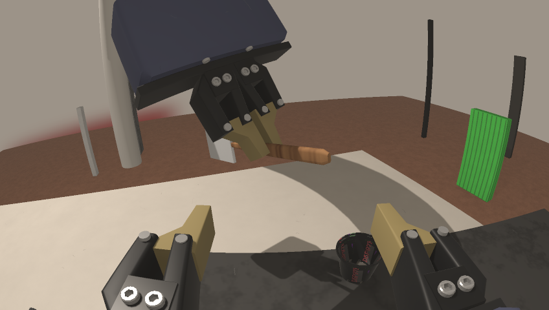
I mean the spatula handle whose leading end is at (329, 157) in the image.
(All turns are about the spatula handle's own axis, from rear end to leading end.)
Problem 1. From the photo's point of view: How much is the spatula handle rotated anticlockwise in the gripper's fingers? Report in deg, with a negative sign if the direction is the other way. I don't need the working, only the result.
-10
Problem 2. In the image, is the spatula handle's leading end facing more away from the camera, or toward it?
toward
